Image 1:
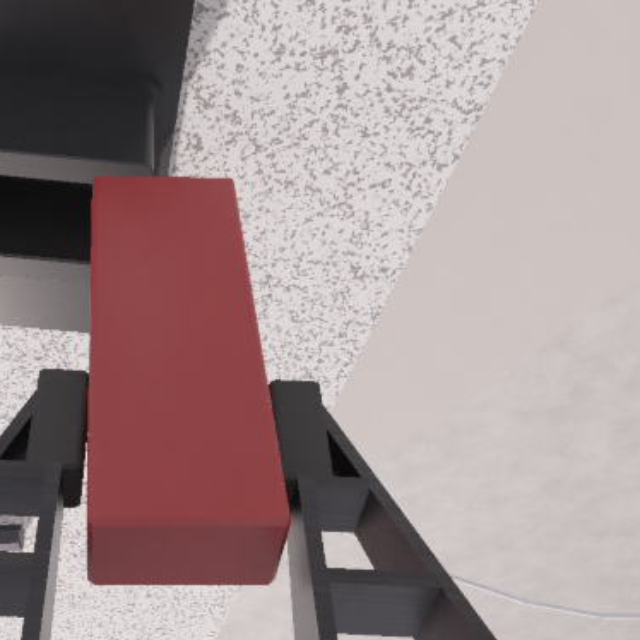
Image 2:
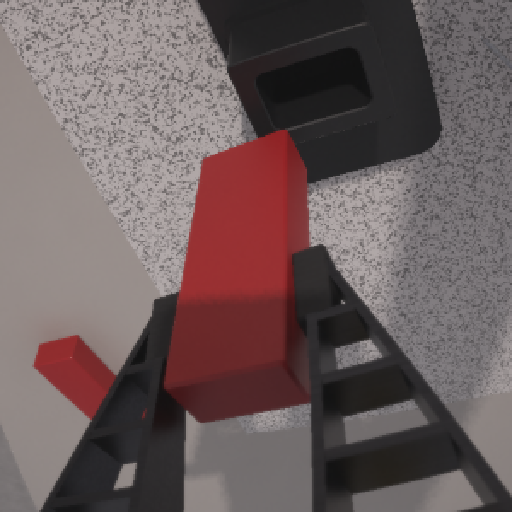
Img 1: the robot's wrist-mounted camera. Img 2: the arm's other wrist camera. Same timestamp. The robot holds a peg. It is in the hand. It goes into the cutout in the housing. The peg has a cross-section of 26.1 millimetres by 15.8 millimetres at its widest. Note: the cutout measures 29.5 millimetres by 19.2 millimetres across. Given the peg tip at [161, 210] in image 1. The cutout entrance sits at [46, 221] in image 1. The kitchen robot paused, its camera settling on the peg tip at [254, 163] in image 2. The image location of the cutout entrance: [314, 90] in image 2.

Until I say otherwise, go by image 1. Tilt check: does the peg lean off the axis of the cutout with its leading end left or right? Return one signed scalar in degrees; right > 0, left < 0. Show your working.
Leading end at [161, 210]
50 mm back along its center line: [174, 407]
If it were straight, that would be at [162, 406]
The difference has a component of 12.9 px right
At about 6.57 px/mm, that's 12.9 / 6.57 = 2.0 mm
Its back end leans asin(2.0 / 50) = 2° that way, so its leading end points left
Answer: -2
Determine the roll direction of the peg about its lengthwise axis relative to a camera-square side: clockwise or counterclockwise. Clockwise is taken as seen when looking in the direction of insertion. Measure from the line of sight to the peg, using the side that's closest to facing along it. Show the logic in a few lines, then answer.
Across its leading end, its midline runs from [96, 209] to [226, 211]
Square to the camera, that would run from [96, 215] to [226, 205]
So it's rolled about 6° clockwise
Answer: Clockwise
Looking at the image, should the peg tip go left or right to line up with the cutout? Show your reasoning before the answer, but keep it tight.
Leading end at [161, 210], cutout at [46, 221]
Gap along the axis ≈ 9.0 mm
Pushed straight in, it lands at [161, 183]
Its miss has a component of 112.1 px right
Scale that way ≈ 4.99 px/mm
Offset = 112.1 / 4.99 = 22.5 mm
Answer: Left
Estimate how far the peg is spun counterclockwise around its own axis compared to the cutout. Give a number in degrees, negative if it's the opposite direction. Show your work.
Across its leading end, its midline runs from [96, 209] to [226, 211]
Matched to the cutout, that would run from [96, 205] to [225, 215]
So it's rolled about 4° counterclockwise
Answer: 4
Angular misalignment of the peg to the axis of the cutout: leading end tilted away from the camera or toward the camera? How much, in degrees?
0°
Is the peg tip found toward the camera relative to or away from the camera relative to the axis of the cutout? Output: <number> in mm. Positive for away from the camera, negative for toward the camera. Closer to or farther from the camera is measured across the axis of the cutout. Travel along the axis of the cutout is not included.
-11.2
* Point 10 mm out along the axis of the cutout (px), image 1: [41, 252]
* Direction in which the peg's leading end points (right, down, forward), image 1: [-0.01, -0.75, 0.66]
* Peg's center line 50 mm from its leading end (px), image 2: [245, 296]
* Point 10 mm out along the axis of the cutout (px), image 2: [317, 108]
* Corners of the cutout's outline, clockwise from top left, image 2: [252, 78], [356, 46], [374, 104], [276, 132]
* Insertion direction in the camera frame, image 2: [0.06, -0.74, 0.67]
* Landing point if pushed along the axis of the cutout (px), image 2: [254, 145]
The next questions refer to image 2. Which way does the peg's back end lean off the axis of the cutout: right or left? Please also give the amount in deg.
Left, 2°
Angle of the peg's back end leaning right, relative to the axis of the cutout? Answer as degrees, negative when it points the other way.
-2
